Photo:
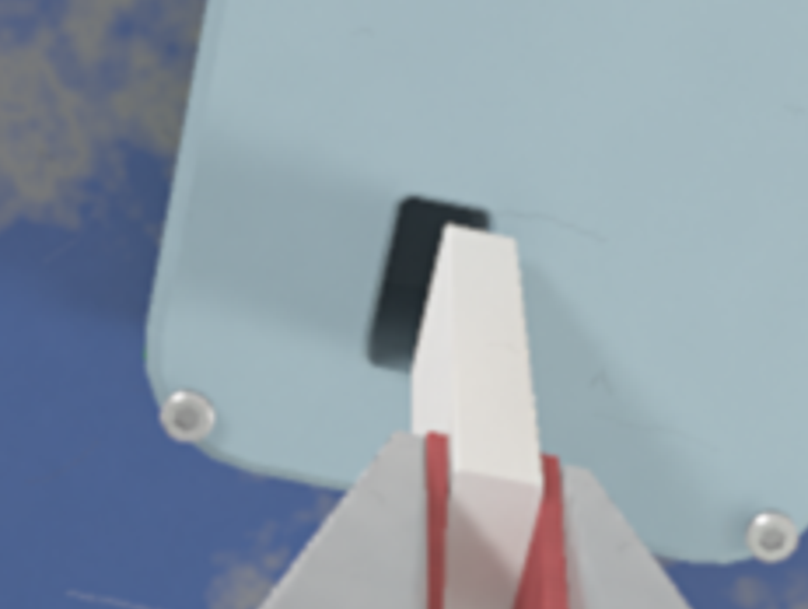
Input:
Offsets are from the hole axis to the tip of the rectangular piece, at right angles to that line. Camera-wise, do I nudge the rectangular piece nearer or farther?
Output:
nearer
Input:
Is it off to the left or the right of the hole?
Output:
right
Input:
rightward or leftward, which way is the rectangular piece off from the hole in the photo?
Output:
rightward
